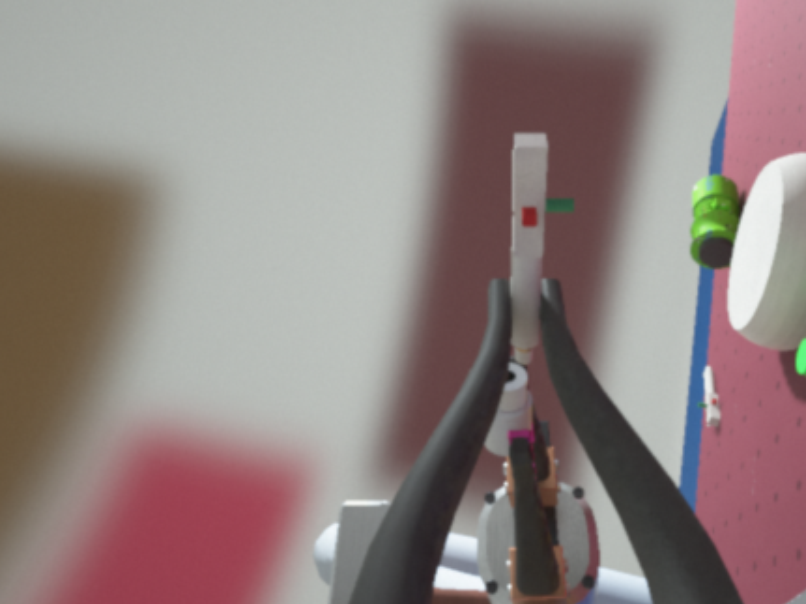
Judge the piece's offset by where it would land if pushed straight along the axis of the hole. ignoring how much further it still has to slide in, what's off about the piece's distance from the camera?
it's too far
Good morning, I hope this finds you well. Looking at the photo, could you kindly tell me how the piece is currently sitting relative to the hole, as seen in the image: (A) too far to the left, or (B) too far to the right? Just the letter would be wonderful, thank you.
B
